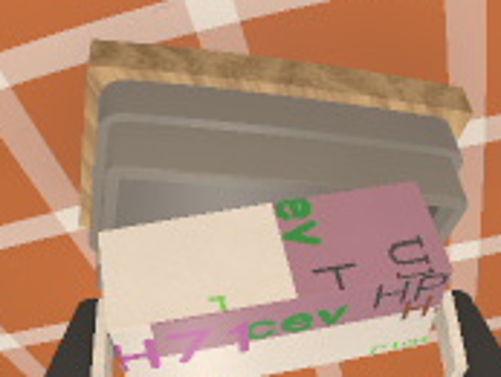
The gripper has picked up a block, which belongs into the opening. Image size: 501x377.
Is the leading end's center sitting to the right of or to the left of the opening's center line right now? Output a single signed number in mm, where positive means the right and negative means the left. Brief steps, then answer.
Leading end at (261, 247), opening at (276, 248)
Gap along the axis ≈ 4.5 mm
Pushed straight in, it lands at (258, 228)
Its miss has a component of 15.3 px to the left
Scale that way ≈ 5.14 px/mm
Offset = 15.3 / 5.14 = 3.0 mm
Final answer: -3.0

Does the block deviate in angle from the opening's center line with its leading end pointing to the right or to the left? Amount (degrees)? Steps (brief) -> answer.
Leading end at (261, 247)
20 mm back along its center line: (284, 339)
If it were straight, that would be at (271, 340)
The difference has a component of 12.3 px to the right
At about 5.83 px/mm, that's 12.3 / 5.83 = 2.1 mm
Its tail end leans asin(2.1 / 20) = 6° that way, so its leading end points to the left
Final answer: left, 6°

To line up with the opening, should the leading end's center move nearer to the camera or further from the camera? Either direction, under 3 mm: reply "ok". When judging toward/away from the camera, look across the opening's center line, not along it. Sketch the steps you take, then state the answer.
Leading end at (261, 247), opening at (276, 248)
Gap along the axis ≈ 4.5 mm
Pushed straight in, it lands at (258, 228)
Its miss has a component of 22.3 px nearer to the camera
Scale that way ≈ 3.12 px/mm
Offset = 22.3 / 3.12 = 7.1 mm
Final answer: further

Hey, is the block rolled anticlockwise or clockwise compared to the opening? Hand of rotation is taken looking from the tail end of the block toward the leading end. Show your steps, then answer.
Across its leading end, its midline runs from (111, 272) to (404, 223)
Matched to the opening, that would run from (108, 251) to (395, 244)
So it's rolled about 14° anticlockwise
Final answer: anticlockwise

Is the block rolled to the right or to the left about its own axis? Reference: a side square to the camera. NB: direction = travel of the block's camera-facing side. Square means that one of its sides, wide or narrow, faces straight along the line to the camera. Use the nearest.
right
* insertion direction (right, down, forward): [-0.07, -0.82, 0.56]
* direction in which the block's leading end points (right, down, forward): [-0.18, -0.82, 0.54]
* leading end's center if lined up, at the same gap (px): (279, 266)
